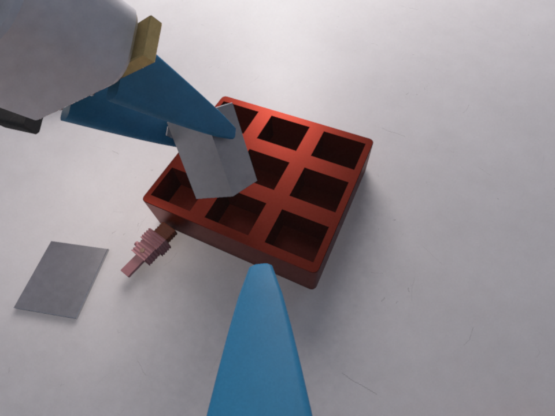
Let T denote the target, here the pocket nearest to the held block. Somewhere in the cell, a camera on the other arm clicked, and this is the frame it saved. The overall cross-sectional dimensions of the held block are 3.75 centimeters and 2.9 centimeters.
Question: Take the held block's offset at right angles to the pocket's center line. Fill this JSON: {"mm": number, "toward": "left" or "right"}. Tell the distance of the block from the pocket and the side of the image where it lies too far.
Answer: {"mm": 1.7, "toward": "left"}
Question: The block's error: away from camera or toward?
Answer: Toward the camera.
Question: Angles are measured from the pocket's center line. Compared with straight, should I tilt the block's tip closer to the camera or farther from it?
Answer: Farther from the camera.
